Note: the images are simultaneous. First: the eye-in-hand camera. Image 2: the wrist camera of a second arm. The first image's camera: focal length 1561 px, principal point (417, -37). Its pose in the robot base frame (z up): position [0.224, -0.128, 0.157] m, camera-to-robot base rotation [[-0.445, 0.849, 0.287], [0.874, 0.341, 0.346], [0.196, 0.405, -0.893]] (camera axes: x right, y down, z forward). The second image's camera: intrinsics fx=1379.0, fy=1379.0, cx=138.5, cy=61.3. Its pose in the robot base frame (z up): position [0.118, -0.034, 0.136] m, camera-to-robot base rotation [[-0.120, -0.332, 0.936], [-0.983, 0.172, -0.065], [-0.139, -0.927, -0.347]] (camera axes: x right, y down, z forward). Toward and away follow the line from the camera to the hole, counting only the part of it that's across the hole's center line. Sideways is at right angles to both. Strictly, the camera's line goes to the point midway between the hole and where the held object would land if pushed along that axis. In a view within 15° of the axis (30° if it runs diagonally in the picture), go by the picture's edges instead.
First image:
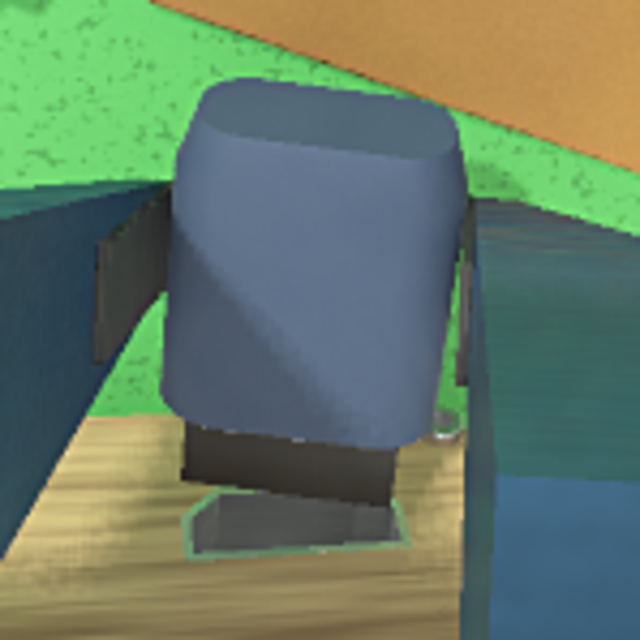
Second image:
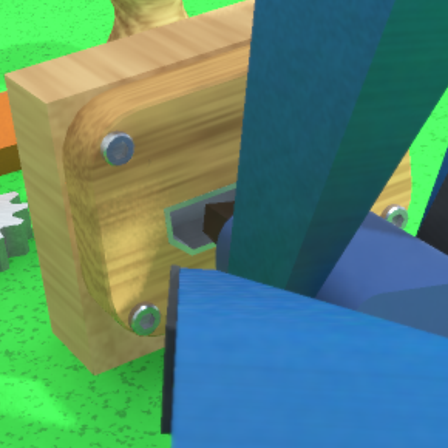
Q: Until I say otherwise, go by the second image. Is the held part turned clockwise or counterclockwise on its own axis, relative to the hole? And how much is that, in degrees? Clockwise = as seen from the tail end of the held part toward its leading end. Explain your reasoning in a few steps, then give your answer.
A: Across its leading end, its midline runs from (256, 242) to (261, 197)
Matched to the hole, that would run from (261, 241) to (256, 198)
So it's rolled about 14° clockwise
Answer: clockwise, 14°
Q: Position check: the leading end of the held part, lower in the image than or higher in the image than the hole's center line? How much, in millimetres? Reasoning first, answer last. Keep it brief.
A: Leading end at (259, 220), hole at (229, 213)
Gap along the axis ≈ 7.9 mm
Pushed straight in, it lands at (234, 204)
Its miss has a component of 10.6 px up in the image
Scale that way ≈ 5.82 px/mm
Offset = 10.6 / 5.82 = 1.8 mm
Answer: higher, 1.8 mm
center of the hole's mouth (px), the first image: (294, 518)
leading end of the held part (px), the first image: (290, 470)
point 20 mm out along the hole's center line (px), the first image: (309, 369)
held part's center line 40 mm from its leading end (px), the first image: (326, 141)
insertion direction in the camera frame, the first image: [-0.11, 0.91, 0.39]
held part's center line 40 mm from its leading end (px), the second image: (406, 318)
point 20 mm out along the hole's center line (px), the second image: (293, 256)
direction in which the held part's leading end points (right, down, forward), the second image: [-0.45, -0.25, 0.86]
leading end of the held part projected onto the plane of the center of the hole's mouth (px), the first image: (284, 528)
